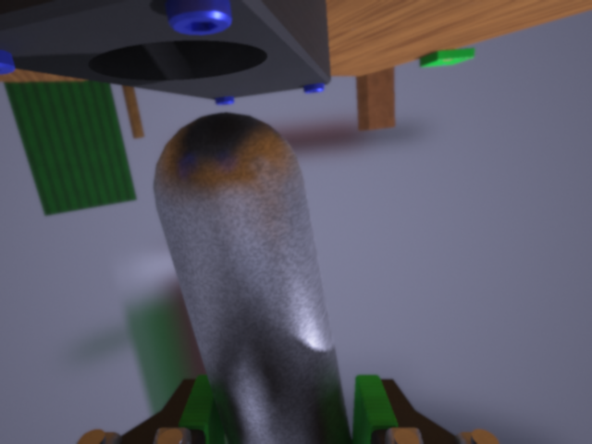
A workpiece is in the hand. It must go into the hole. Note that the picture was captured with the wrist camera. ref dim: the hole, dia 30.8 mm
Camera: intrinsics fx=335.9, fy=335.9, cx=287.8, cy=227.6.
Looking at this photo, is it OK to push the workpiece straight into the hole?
No. Tilt the workpiece's rear end 5° to the left, pivoting on its tip. Shift the workpiece 4 mm to the left and 2 mm toward the viewer. Then guide it straight in.

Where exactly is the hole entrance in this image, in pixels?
(183, 64)

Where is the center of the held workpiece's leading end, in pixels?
(213, 115)

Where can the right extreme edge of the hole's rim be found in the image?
(266, 59)

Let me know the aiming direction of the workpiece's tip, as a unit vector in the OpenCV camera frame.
[-0.19, -0.95, -0.26]

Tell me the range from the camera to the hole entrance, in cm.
7.1 cm

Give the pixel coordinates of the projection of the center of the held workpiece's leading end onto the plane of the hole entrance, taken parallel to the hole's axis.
(205, 65)

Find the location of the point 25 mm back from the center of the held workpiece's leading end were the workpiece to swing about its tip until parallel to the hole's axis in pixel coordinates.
(232, 235)
